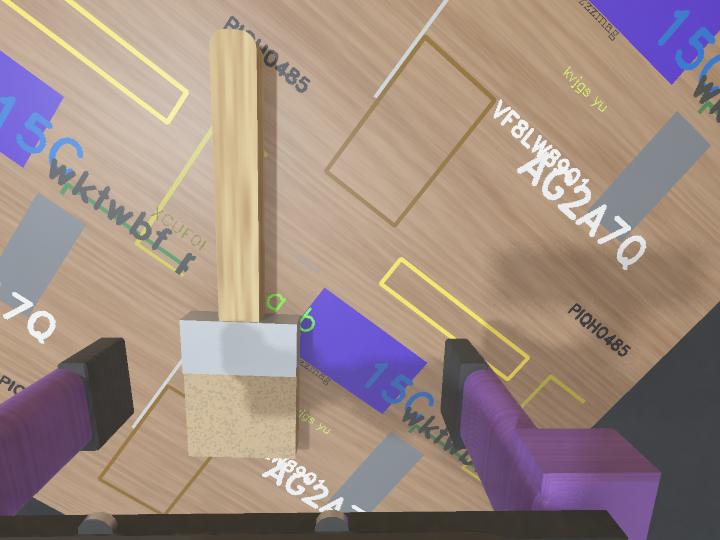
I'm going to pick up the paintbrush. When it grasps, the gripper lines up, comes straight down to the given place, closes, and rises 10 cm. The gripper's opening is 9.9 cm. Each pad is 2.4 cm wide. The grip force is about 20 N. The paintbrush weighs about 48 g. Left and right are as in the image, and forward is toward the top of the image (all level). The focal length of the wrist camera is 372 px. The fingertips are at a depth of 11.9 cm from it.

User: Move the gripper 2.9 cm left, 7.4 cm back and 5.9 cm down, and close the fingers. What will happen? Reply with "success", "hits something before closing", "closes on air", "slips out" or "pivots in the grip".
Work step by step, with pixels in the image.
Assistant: Open fingertips: (159, 449) and (352, 448)
Their height above the table: 0.4 cm
Way in: clear.
The fingers overlap it by 0.8 cm from their tips.
Width at the pads: 5.1 cm
Once gripped, the pads press on it head-on.
Weight: about 48 g
Center of mass: (242, 314), 6.9 cm horizontally from the middle of where it's gripped
The pads can hold that.
Answer: success

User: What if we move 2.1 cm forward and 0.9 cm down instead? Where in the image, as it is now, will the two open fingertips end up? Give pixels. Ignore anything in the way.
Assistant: (137, 303) and (438, 305)

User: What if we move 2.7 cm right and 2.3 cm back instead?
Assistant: (224, 439) and (519, 438)

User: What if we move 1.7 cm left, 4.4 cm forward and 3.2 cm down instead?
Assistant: (115, 226) and (382, 229)

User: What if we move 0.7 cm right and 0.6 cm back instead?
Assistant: (156, 391) and (464, 391)

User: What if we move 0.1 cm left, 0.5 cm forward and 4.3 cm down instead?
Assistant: (184, 315) and (416, 316)

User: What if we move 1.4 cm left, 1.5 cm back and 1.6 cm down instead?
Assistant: (122, 392) and (391, 392)
